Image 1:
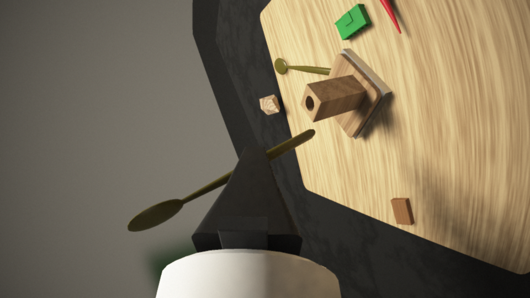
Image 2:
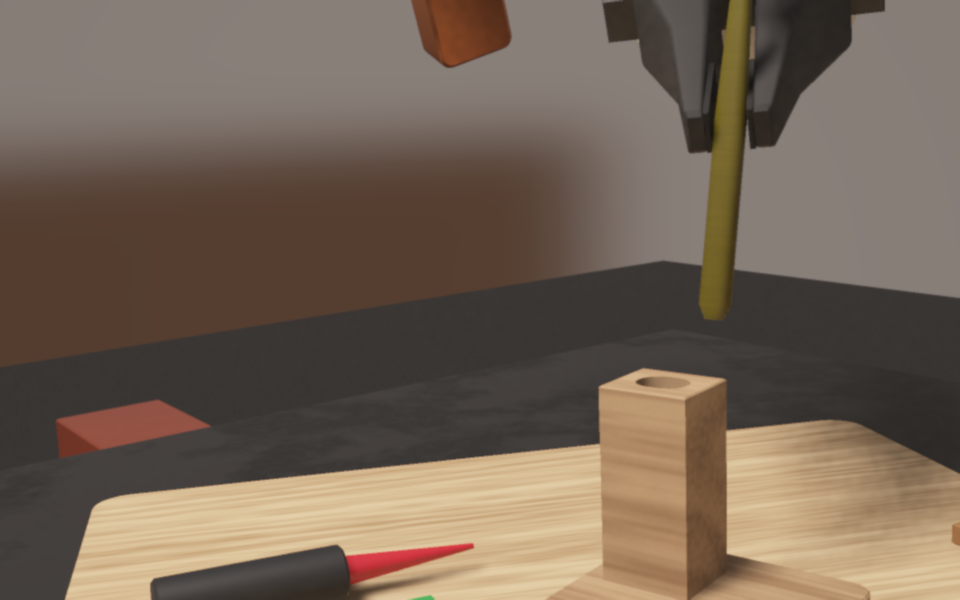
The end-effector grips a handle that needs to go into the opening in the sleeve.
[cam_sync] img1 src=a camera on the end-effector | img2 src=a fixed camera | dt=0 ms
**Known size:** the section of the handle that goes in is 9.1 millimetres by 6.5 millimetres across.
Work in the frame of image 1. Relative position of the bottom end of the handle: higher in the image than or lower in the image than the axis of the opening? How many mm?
23.2 mm lower
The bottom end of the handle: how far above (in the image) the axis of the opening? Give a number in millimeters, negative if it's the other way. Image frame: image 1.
-23.2
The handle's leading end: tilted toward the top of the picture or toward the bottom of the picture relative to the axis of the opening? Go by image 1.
Up
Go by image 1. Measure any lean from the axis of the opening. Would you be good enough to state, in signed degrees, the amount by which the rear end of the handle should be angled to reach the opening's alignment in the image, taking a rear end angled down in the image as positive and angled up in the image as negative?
-8.0°
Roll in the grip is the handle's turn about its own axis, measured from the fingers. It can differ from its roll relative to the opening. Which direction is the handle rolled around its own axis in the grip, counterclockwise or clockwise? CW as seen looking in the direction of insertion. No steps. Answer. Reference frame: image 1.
Clockwise
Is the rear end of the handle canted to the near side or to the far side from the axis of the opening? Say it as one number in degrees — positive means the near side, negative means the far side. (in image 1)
+3.6
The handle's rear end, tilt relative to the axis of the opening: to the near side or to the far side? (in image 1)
Near side
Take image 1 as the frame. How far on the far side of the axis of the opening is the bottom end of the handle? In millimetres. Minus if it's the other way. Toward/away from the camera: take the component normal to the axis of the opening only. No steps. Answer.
-13.3
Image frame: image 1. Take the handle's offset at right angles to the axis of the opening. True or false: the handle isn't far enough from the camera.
True
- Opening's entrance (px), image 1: x=309, y=103
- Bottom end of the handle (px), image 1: x=313, y=132
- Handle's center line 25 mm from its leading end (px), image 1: x=288, y=145
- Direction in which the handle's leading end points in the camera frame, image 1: [0.83, -0.43, 0.36]
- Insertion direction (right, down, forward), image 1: [0.90, -0.30, 0.32]
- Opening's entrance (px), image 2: x=662, y=382
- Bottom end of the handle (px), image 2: x=713, y=319
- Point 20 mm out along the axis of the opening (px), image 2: x=661, y=308
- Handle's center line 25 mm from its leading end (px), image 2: x=721, y=230
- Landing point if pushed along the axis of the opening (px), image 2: x=713, y=362
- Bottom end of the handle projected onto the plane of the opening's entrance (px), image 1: x=326, y=127
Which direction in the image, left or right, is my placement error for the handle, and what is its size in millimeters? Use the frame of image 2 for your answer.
Right, 13.8 mm
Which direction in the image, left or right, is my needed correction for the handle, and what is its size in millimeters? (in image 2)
Left, 13.8 mm
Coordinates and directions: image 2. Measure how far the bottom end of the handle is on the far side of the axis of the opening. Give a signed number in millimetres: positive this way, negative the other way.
+22.9
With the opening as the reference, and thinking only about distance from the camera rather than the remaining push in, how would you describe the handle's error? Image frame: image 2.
Further from the camera than the target
